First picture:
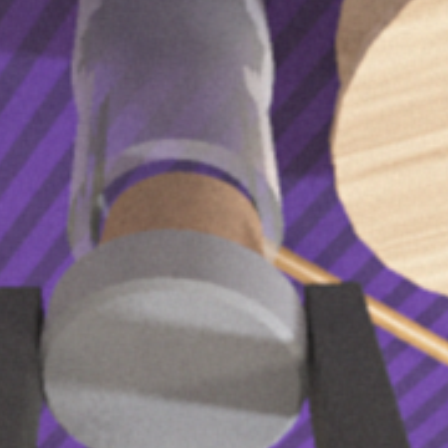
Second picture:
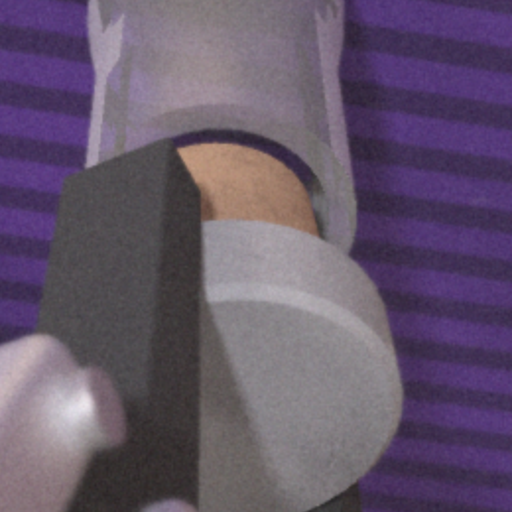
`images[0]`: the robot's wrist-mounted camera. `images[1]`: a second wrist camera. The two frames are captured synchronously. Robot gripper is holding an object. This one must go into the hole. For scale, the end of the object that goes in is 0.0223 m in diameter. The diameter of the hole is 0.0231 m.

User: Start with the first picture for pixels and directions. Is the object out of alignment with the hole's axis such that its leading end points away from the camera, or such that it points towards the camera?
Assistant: Towards
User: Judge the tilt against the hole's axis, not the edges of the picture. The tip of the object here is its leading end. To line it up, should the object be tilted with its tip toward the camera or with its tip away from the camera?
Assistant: Tilt it 2° with its tip away from the camera.
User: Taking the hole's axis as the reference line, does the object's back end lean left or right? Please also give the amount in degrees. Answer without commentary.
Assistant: 4° left
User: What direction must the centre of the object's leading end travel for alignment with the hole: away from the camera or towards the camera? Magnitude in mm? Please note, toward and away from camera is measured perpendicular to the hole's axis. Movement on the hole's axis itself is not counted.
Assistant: 0.3 mm away
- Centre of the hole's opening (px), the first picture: (175, 231)
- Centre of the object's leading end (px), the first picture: (183, 237)
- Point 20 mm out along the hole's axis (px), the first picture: (176, 329)
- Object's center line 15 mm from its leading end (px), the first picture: (177, 312)
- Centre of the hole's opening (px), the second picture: (218, 222)
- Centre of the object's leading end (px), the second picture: (211, 226)
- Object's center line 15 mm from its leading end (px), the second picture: (220, 324)
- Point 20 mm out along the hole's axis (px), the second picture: (220, 346)
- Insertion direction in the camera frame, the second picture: [0.01, -0.62, 0.79]
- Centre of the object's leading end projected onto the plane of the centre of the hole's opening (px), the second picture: (211, 215)
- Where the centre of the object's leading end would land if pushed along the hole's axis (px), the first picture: (183, 229)
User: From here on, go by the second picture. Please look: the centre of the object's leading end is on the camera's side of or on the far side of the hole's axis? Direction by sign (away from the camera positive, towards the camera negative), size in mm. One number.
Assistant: -0.8
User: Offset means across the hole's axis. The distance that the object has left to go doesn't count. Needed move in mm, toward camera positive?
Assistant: -0.8 mm
